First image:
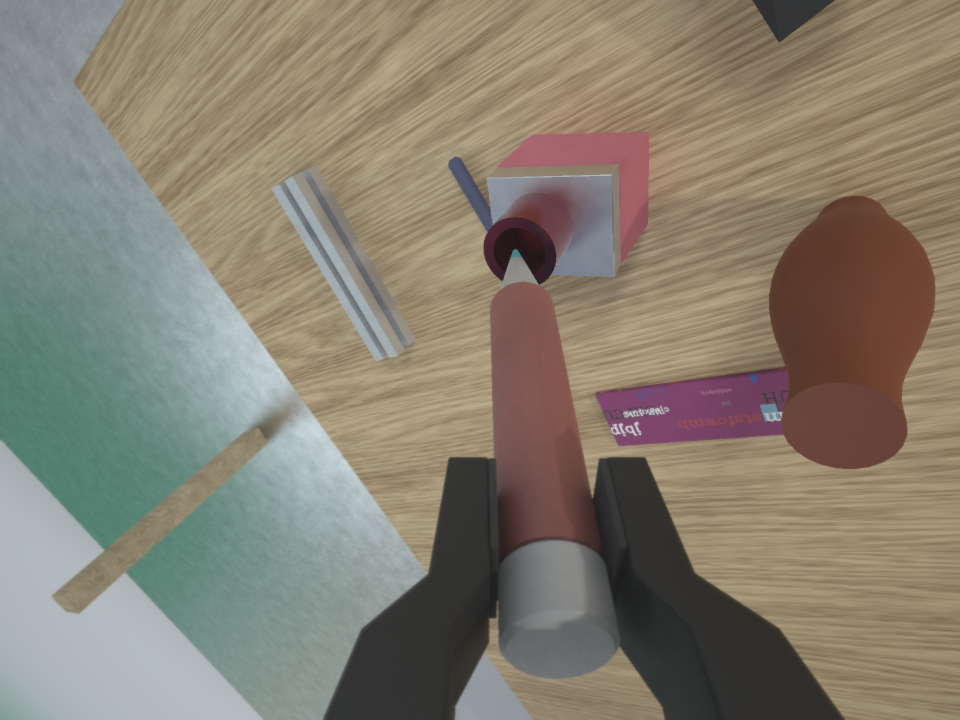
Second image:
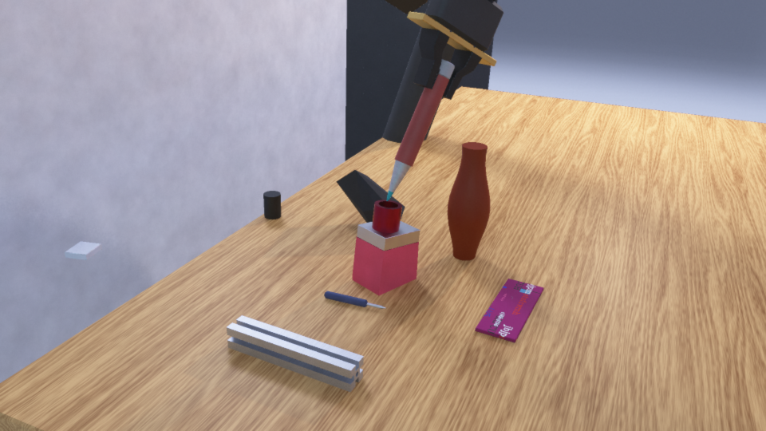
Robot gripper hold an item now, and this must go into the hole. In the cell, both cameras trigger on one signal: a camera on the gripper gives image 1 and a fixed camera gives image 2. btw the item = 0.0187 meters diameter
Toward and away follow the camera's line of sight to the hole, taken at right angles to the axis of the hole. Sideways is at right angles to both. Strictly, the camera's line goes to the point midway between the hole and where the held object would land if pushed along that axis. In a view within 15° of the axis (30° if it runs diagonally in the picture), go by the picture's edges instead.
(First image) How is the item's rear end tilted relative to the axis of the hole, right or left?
right

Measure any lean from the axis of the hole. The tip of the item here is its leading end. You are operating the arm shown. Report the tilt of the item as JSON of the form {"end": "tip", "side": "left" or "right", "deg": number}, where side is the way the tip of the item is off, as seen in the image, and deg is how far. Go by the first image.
{"end": "tip", "side": "left", "deg": 17}

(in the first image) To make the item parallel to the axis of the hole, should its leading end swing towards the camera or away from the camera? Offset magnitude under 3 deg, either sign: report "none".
towards

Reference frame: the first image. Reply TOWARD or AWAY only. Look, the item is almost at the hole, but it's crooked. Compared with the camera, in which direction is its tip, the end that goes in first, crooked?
AWAY

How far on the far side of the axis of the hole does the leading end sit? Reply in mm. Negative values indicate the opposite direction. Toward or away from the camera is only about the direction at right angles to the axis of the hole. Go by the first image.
-1.5

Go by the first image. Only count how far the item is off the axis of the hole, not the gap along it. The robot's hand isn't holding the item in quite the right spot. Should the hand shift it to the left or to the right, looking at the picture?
It should shift it to the right.
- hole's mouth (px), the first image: (519, 253)
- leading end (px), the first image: (515, 251)
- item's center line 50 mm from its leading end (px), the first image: (524, 329)
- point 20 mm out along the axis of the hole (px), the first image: (500, 279)
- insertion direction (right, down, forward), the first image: [0.36, -0.55, 0.76]
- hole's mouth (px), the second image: (388, 204)
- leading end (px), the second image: (387, 200)
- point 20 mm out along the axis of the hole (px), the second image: (390, 184)
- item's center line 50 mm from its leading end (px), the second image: (407, 152)
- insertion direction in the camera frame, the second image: [-0.11, 0.94, 0.33]
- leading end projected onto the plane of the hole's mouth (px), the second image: (386, 203)
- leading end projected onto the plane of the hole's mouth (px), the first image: (518, 248)

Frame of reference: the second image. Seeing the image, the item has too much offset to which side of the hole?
The left

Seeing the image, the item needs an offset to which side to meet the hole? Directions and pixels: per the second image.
The right
